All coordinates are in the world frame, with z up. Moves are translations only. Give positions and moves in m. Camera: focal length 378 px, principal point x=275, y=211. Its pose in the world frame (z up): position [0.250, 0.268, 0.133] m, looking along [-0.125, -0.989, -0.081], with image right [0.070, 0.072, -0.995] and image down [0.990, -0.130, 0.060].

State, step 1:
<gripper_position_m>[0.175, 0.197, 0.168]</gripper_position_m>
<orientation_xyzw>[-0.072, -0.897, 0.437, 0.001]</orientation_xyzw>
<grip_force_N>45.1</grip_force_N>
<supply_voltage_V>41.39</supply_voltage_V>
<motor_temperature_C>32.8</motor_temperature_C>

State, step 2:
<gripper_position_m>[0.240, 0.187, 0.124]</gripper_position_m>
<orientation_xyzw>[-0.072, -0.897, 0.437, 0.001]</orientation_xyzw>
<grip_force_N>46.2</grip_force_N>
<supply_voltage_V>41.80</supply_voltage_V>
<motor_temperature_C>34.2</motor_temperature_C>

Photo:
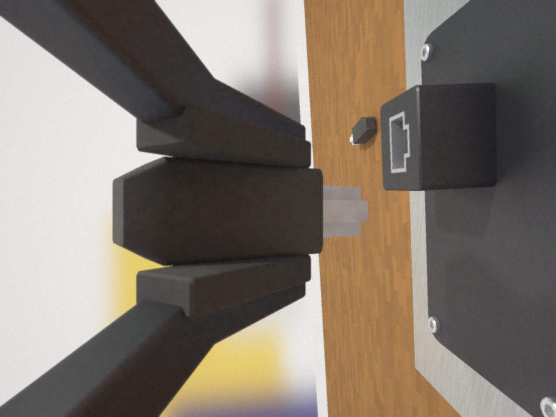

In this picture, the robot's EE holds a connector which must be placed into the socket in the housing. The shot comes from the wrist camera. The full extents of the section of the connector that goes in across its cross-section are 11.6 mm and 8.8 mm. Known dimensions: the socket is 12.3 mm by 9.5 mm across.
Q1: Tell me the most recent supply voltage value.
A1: 41.80 V

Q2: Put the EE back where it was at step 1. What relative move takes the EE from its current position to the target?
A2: [-0.065, 0.010, 0.044]

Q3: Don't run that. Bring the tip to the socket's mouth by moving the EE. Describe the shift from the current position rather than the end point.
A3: [-0.016, 0.003, -0.012]

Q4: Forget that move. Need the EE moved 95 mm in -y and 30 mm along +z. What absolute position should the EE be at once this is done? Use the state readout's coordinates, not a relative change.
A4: [0.240, 0.092, 0.154]
